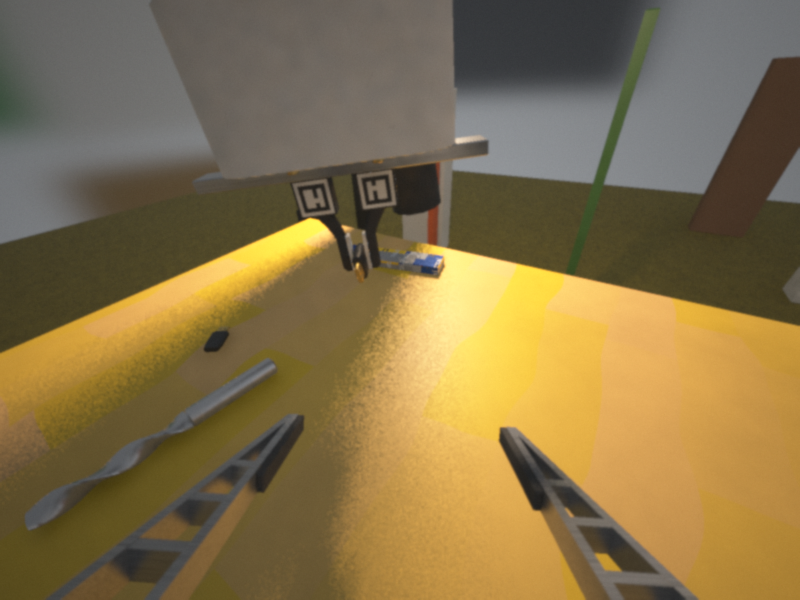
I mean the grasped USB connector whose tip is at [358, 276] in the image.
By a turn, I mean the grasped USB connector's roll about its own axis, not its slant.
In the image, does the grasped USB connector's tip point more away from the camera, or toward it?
toward
